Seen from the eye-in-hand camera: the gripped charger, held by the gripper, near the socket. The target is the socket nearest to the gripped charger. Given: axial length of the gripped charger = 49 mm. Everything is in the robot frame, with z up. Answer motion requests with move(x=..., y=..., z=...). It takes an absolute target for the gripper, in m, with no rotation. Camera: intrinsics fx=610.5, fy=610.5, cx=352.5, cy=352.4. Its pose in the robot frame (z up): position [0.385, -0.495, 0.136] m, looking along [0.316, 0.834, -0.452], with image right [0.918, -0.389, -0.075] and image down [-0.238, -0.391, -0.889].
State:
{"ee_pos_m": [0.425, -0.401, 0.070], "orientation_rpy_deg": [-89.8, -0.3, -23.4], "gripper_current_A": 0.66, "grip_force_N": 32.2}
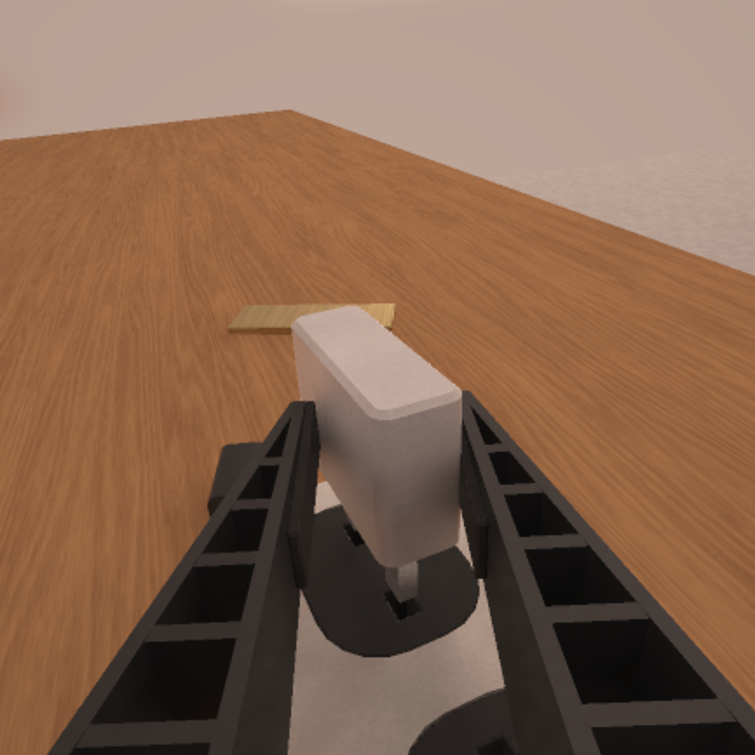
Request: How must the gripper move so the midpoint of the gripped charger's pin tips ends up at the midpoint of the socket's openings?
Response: move(x=0.425, y=-0.401, z=0.067)
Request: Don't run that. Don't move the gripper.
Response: move(x=0.425, y=-0.401, z=0.070)
